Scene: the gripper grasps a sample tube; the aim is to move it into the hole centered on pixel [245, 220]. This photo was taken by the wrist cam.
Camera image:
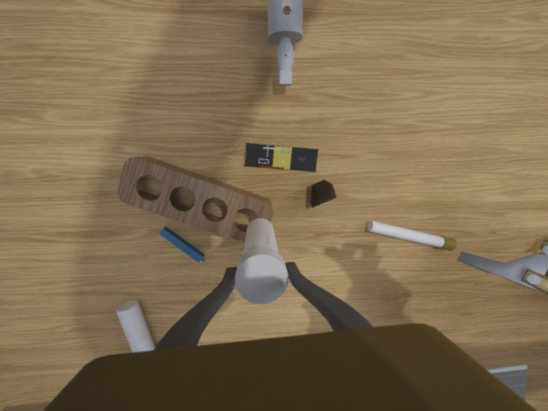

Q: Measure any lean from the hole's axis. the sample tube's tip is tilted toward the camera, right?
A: no

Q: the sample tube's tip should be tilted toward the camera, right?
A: yes

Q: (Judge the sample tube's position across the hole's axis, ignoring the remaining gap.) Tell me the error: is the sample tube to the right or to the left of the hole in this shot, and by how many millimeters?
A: To the right, 13.5 millimeters

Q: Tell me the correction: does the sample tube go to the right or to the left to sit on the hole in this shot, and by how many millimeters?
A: To the left, 13.5 millimeters
